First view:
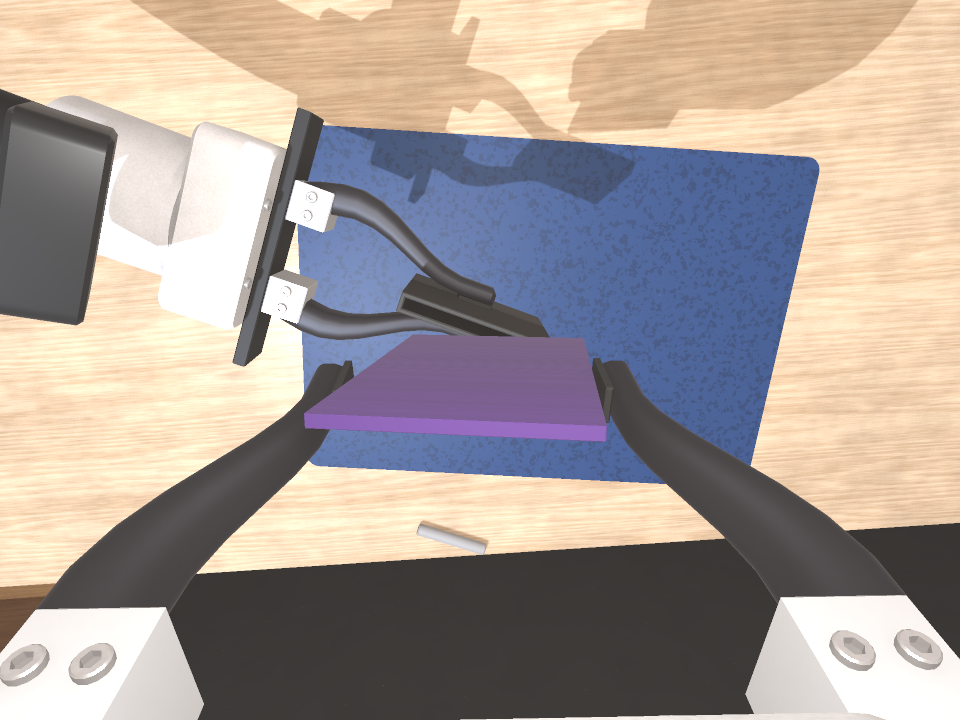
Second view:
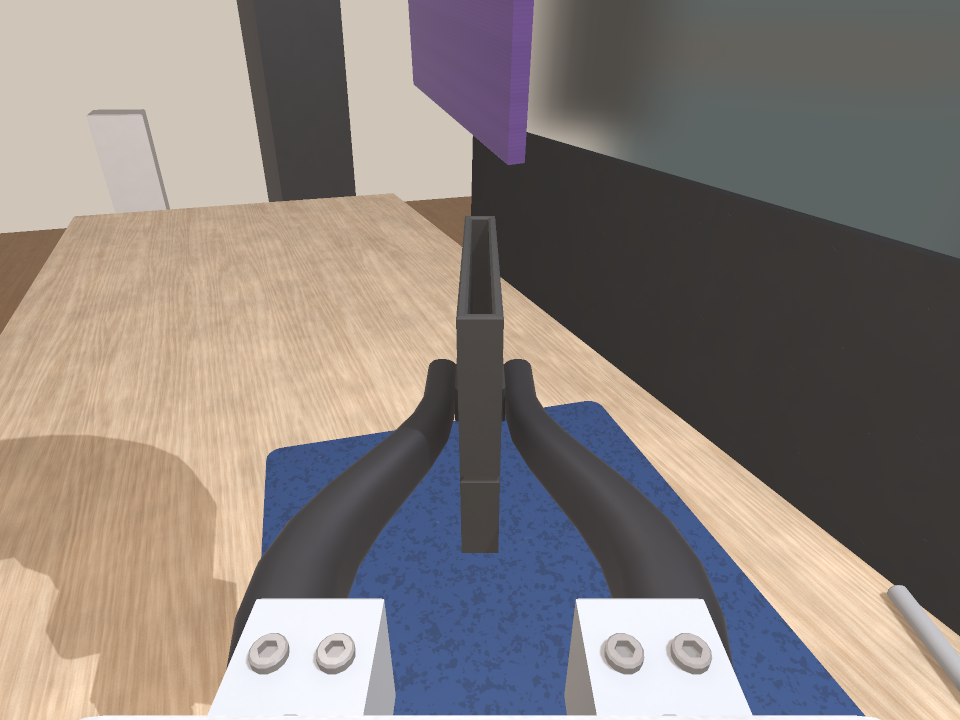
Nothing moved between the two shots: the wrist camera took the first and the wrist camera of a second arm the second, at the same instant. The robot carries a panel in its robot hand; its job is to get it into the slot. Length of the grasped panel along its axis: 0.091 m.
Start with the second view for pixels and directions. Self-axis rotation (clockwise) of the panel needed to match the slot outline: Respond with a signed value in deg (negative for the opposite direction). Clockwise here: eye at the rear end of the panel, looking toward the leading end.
21
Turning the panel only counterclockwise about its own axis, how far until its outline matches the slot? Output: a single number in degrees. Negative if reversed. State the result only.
-21
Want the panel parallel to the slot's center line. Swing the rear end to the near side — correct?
No
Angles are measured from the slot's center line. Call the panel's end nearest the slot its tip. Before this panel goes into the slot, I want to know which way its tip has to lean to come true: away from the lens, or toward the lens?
Toward the lens
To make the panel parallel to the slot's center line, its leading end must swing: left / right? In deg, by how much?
0°
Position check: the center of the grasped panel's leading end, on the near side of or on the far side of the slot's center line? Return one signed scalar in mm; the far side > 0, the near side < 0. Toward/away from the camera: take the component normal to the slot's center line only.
6
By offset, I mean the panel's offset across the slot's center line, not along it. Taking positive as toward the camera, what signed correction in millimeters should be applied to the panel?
+6 mm
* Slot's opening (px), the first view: x=476, y=329
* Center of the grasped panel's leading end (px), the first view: x=496, y=340
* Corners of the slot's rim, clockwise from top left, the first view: x=405, y=297, x=549, y=349, x=545, y=359, x=401, y=308
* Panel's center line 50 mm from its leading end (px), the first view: x=477, y=375
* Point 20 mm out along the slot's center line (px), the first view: x=476, y=340
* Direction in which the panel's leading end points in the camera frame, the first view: [0.13, -0.23, 0.96]
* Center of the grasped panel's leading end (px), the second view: x=458, y=116
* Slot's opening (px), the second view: x=480, y=254
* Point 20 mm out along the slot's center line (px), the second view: x=480, y=164
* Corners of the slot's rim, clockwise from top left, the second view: x=471, y=217, x=488, y=217, x=492, y=312, x=467, y=312
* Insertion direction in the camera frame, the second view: [0.00, 0.87, 0.50]
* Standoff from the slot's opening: 29 mm
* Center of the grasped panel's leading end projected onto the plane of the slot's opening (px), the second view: x=461, y=246
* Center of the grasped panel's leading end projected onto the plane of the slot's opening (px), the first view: x=493, y=323
